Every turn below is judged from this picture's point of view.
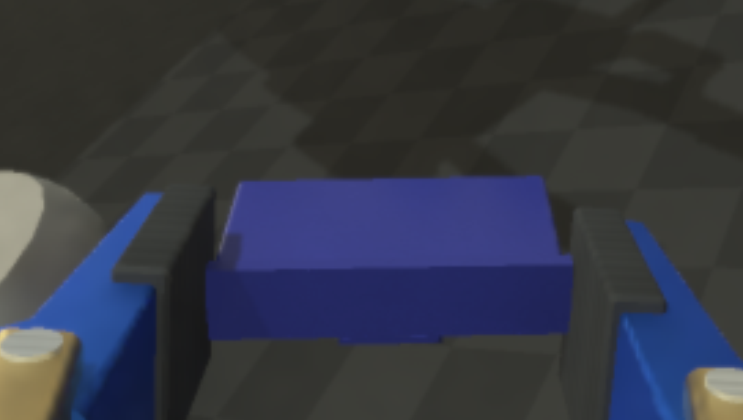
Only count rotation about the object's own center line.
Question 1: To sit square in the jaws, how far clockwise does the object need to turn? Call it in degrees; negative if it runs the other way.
4
